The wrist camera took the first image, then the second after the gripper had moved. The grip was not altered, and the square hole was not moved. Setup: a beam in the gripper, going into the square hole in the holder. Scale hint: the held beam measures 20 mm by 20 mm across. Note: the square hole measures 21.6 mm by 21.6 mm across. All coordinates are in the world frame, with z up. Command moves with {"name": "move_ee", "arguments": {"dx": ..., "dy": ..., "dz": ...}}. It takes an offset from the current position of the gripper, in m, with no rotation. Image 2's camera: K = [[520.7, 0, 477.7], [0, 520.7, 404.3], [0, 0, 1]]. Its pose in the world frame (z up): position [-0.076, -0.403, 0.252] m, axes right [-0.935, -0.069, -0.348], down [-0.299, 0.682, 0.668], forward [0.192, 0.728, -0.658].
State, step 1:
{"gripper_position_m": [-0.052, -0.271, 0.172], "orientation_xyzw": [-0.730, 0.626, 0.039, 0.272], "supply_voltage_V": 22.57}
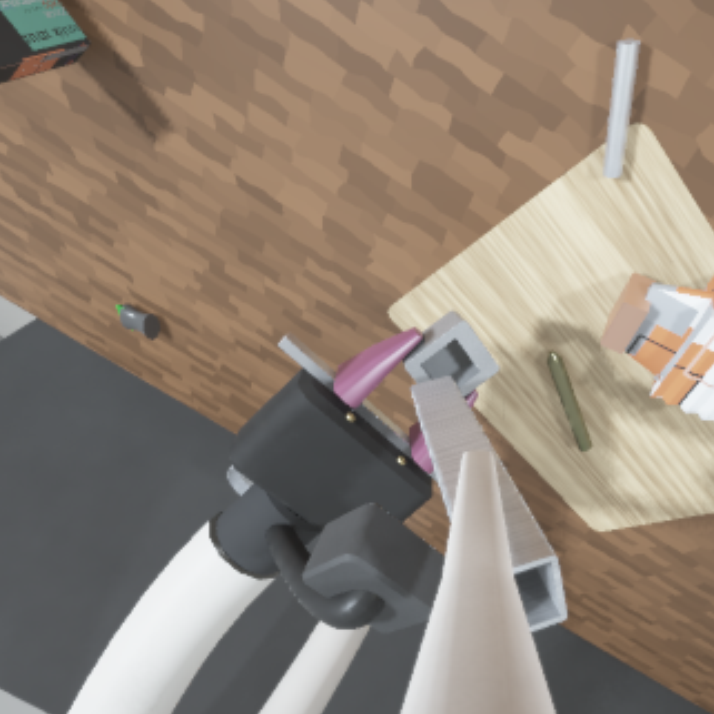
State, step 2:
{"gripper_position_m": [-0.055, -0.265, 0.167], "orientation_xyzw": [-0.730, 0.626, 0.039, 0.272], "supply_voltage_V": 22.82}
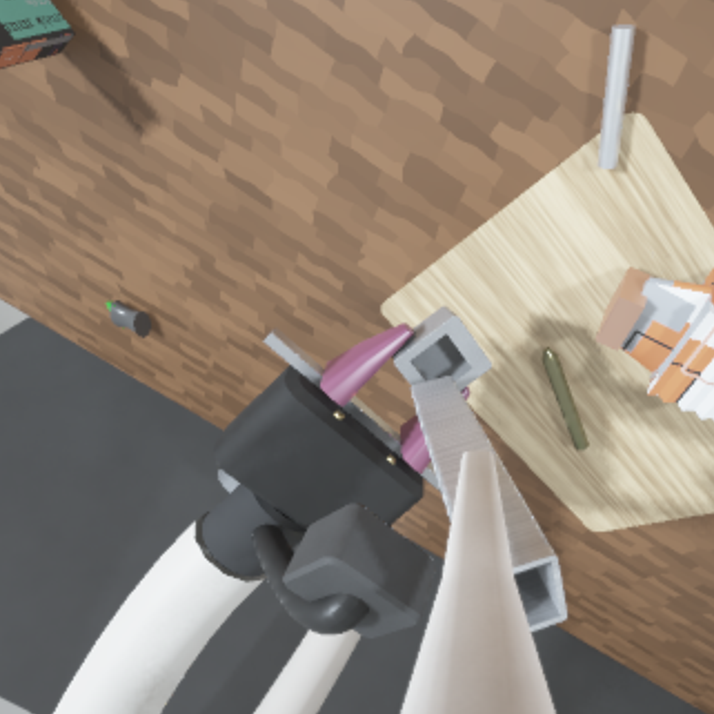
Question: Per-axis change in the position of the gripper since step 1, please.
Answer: [-0.003, 0.006, -0.005]

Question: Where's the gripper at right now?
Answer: [-0.055, -0.265, 0.167]
